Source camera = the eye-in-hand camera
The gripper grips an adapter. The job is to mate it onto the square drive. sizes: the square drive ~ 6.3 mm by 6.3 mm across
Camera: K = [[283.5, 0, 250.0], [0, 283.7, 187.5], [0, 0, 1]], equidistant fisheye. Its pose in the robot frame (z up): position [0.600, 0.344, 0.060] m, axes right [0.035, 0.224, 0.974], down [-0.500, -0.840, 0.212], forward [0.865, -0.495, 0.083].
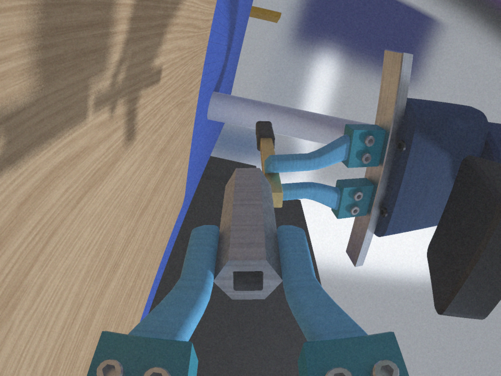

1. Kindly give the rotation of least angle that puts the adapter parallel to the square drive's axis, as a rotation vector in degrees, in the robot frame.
[0, 0, 0]
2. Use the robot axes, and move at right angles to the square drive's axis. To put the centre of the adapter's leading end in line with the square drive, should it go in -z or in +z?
+z
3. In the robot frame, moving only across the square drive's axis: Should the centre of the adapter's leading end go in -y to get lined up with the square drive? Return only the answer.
yes
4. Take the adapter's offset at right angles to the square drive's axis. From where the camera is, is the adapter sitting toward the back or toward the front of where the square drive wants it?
front
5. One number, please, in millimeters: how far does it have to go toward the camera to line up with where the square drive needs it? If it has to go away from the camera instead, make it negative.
-8 mm
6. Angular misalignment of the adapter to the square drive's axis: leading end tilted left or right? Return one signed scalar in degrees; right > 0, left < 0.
0
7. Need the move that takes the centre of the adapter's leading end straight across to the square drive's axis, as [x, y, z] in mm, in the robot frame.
[0.4, -5.2, 10.7]
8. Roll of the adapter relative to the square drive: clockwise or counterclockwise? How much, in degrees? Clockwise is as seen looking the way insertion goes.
1 deg counterclockwise
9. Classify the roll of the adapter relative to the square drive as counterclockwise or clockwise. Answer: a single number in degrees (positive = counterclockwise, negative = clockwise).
1
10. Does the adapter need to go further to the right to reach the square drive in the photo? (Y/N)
Y
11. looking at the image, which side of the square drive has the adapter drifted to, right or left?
left
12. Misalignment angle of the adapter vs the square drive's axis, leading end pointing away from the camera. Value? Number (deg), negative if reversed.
0
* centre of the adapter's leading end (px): (248,185)
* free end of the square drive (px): (274,200)
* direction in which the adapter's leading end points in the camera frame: [0.00, -0.51, 0.86]
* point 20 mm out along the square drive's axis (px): (278,236)
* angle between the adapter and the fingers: 0 deg
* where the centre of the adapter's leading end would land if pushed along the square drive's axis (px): (248,182)
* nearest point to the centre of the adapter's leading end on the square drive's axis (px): (274,203)
